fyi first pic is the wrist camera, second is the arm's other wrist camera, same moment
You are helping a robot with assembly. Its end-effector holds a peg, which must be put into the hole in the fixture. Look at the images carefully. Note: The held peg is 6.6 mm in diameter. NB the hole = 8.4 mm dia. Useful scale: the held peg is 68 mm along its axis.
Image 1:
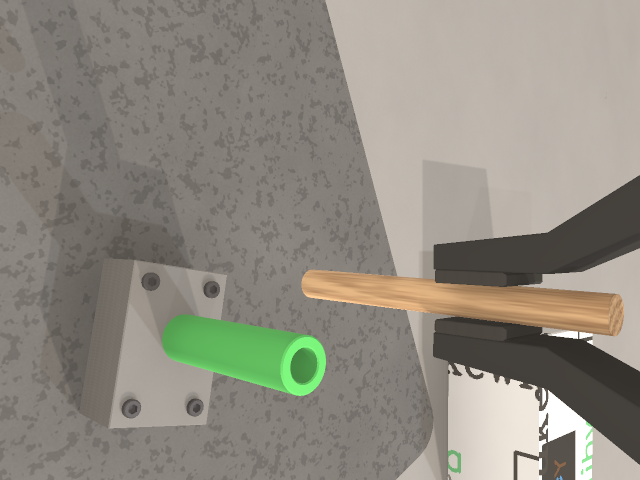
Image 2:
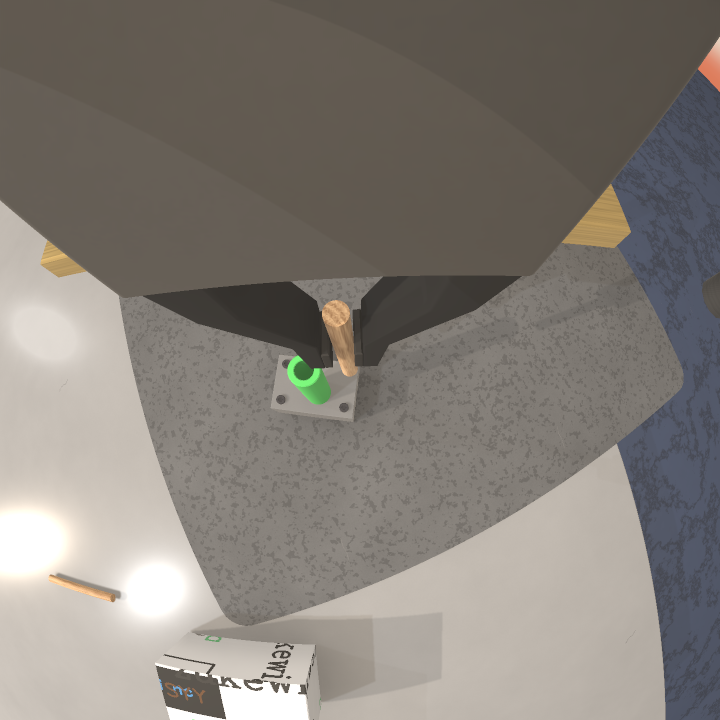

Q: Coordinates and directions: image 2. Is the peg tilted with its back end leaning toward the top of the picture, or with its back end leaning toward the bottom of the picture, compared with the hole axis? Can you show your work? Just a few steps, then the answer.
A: Leading end at (349, 368)
50 mm back along its center line: (341, 334)
If it were straight, that would be at (344, 328)
The difference has a component of 6.4 px toward the bottom of the picture
At about 3.37 px/mm, that's 6.4 / 3.37 = 1.9 mm
Its back end leans asin(1.9 / 50) = 2° that way, so its leading end points toward the top of the picture
=> Down
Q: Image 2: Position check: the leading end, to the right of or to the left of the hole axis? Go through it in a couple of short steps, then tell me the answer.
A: Leading end at (349, 368), hole at (303, 370)
Gap along the axis ≈ 1.6 mm
Pushed straight in, it lands at (349, 369)
Its miss has a component of 46.1 px to the right
Scale that way ≈ 2.4 px/mm
Offset = 46.1 / 2.4 = 19.2 mm
=> Right
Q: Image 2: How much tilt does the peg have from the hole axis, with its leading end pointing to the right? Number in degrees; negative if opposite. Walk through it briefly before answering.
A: Leading end at (349, 368)
50 mm back along its center line: (341, 334)
If it were straight, that would be at (344, 328)
The difference has a component of 3.5 px to the left
At about 3.56 px/mm, that's 3.5 / 3.56 = 1.0 mm
Its back end leans asin(1.0 / 50) = 1° that way, so its leading end points to the right
=> 1
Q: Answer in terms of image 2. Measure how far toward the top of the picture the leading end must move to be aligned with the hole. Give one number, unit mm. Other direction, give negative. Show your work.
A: Leading end at (349, 368), hole at (303, 370)
Gap along the axis ≈ 1.6 mm
Pushed straight in, it lands at (349, 369)
Its miss has a component of 0.6 px toward the top of the picture
Scale that way ≈ 2.35 px/mm
Offset = 0.6 / 2.35 = 0.3 mm
=> -0.3
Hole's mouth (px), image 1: (305, 365)
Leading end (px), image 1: (311, 283)
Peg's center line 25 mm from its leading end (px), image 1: (396, 292)
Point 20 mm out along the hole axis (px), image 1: (367, 379)
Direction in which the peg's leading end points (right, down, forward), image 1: [-0.70, -0.02, 0.71]
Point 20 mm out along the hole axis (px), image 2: (295, 357)
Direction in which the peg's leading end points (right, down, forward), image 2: [0.02, 0.21, 0.98]
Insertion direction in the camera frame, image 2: [0.00, 0.25, 0.97]
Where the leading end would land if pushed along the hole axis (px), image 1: (307, 283)
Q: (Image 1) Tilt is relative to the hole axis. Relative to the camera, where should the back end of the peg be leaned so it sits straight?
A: Toward the camera
